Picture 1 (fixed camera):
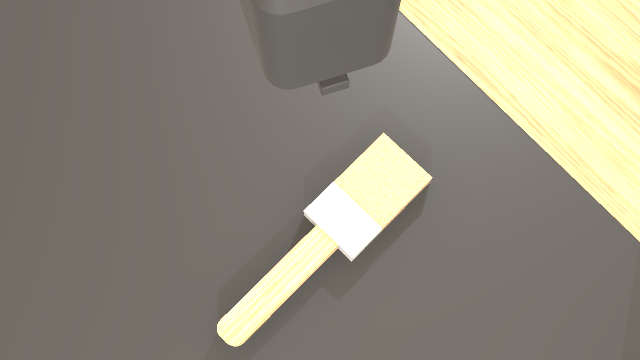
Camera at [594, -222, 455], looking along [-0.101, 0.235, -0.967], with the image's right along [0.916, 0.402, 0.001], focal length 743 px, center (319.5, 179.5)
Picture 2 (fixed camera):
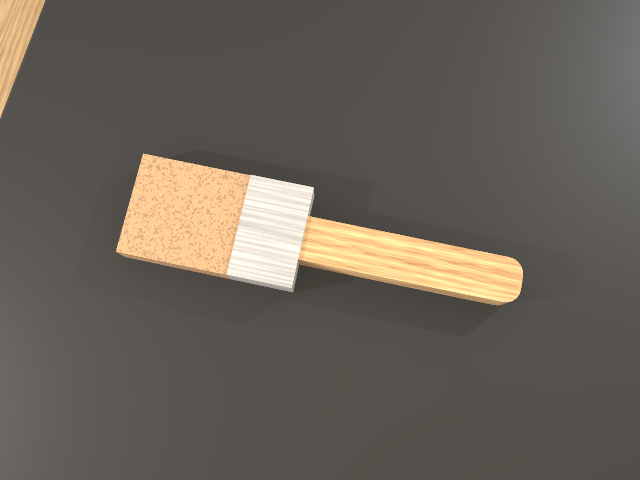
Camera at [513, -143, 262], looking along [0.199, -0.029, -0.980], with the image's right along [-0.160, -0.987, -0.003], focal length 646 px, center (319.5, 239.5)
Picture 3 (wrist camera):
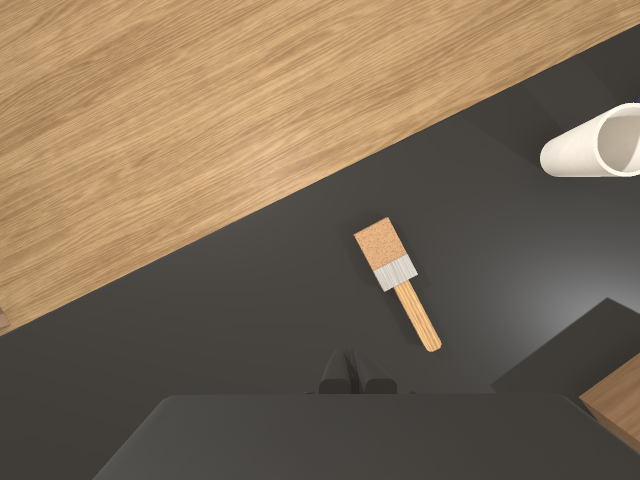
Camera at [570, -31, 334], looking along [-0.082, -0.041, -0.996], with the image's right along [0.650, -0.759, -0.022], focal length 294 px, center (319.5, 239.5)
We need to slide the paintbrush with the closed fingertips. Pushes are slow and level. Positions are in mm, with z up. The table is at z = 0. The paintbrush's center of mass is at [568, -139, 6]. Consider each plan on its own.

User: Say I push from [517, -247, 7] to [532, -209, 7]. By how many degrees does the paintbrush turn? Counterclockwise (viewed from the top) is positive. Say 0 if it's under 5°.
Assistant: 0

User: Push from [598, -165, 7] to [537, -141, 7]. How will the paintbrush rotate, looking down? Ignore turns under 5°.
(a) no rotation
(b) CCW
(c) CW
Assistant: c

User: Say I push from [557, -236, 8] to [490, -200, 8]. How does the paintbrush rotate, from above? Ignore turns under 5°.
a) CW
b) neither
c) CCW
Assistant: a

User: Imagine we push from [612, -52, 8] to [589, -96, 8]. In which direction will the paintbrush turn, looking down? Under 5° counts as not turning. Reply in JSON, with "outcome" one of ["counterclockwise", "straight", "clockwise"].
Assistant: {"outcome": "straight"}

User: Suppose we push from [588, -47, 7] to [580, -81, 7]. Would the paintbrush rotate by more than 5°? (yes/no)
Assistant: no
